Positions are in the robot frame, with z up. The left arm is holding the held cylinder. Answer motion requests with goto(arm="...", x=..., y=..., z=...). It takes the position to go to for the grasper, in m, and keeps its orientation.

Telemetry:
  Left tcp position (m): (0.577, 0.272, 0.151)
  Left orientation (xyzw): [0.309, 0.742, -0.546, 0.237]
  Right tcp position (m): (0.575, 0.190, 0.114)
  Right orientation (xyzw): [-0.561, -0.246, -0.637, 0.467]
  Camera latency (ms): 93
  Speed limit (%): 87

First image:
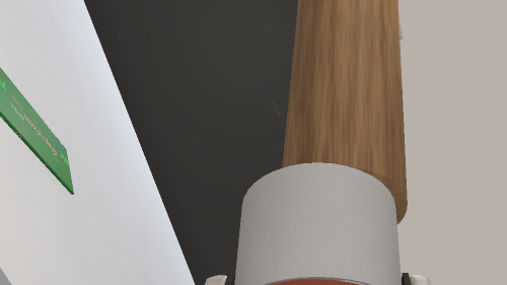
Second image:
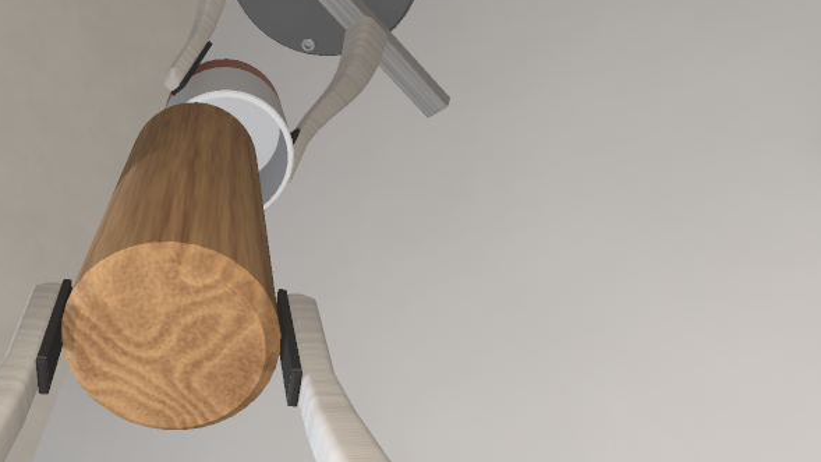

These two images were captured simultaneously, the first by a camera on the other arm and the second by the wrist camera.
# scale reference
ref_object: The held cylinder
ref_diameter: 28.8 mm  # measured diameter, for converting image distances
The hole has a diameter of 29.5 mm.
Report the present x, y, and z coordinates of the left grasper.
(0.577, 0.272, 0.151)

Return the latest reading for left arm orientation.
[0.309, 0.742, -0.546, 0.237]
